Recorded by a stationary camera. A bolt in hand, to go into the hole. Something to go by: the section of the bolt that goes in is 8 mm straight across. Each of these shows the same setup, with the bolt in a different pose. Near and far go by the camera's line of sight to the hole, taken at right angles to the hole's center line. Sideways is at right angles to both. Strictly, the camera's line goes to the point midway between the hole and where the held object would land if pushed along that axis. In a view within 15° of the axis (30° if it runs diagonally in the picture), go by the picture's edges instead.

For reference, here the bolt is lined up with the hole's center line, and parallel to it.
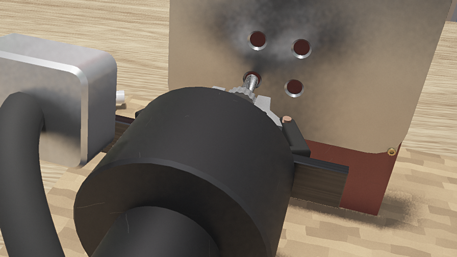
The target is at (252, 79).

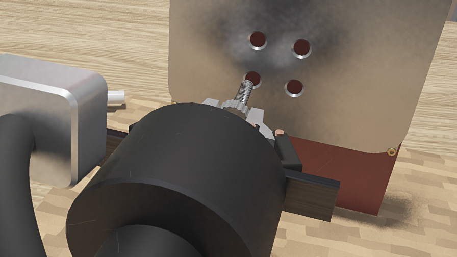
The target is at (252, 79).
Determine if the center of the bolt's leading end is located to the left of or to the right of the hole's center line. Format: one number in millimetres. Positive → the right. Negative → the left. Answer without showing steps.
-1.2
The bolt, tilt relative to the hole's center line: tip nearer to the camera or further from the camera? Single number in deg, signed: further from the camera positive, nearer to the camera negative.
-9
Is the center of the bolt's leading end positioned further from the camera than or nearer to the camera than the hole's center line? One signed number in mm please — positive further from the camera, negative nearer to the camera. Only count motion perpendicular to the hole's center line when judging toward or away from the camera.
2.6
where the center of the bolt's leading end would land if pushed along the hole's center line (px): (248, 82)

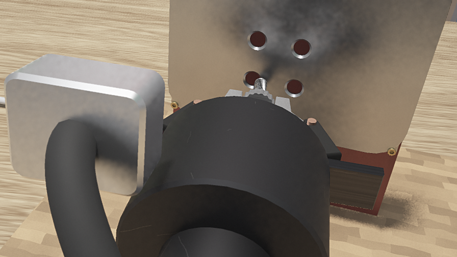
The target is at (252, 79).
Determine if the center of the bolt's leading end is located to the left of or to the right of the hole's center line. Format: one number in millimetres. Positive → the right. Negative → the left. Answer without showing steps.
5.8
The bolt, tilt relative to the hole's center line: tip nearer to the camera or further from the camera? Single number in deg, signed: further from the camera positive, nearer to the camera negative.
6
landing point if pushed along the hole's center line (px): (261, 81)

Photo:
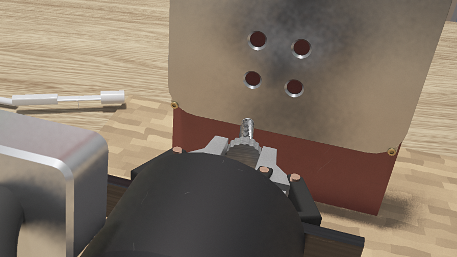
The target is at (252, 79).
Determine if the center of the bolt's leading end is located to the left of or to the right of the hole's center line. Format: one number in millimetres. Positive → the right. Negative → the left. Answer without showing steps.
8.7
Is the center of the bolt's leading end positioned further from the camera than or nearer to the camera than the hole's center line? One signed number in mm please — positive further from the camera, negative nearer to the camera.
10.5
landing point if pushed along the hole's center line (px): (258, 99)
